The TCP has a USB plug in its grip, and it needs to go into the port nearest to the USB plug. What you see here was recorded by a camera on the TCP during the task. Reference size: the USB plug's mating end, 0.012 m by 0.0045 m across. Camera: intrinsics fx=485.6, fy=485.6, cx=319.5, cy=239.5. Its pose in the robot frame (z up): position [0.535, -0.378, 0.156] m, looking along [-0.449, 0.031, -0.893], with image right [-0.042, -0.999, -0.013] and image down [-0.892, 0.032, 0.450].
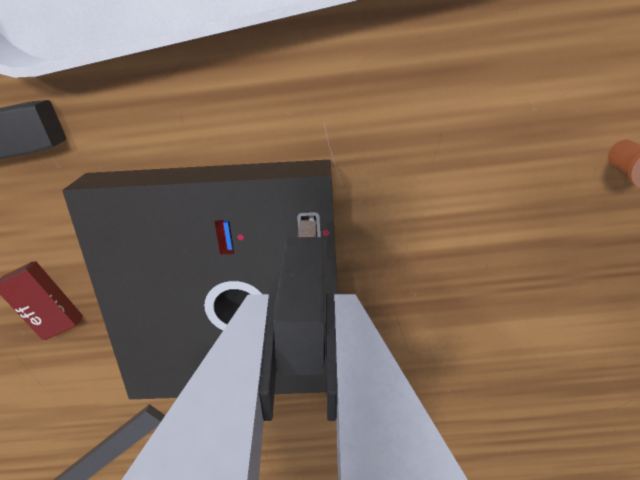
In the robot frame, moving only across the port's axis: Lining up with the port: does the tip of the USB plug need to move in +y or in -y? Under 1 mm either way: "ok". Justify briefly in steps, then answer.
Move right ≈ 0.3 mm, along [-0.12, -0.99, 0.00]
Move away from the camera ≈ 6.4 mm, along [-0.99, 0.12, 0.00]
y: 0.3 × -0.99 + 6.4 × 0.12 = 0.5 mm
Answer: ok
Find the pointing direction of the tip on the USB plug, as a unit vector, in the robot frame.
[0.00, 0.00, -1.00]
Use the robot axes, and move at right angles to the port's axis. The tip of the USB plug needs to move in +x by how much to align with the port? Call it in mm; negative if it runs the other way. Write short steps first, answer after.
Move right ≈ 0.3 mm, along [-0.12, -0.99, 0.00]
Move away from the camera ≈ 6.4 mm, along [-0.99, 0.12, 0.00]
x: 0.3 × -0.12 + 6.4 × -0.99 = -6.4 mm
Answer: -6.4
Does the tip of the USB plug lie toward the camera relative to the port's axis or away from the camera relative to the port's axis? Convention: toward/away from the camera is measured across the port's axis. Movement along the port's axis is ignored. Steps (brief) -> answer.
Tip at [307, 239], port at [309, 233]
Gap along the axis ≈ 17.1 mm
Pushed straight in, it lands at [309, 215]
Its miss has a component of 18.3 px toward the camera
Scale that way ≈ 2.87 px/mm
Offset = 18.3 / 2.87 = 6.4 mm
Answer: toward
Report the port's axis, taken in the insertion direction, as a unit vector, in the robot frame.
[0.00, 0.00, -1.00]
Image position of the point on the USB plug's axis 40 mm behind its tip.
[301, 325]
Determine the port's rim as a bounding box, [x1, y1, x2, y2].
[300, 215, 318, 250]
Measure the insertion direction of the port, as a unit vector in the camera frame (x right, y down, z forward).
[0.01, -0.45, 0.89]
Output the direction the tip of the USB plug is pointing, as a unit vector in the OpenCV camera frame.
[0.01, -0.45, 0.89]
